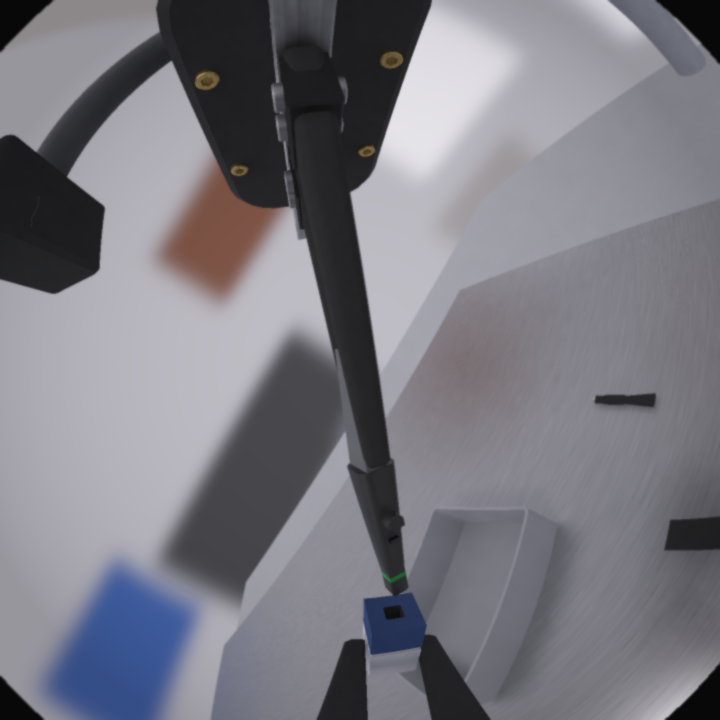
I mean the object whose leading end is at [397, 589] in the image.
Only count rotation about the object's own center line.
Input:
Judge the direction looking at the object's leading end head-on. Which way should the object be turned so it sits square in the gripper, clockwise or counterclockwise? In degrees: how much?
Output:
18 degrees counterclockwise

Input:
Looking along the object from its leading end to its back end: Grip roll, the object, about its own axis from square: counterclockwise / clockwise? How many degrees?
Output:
18 degrees clockwise
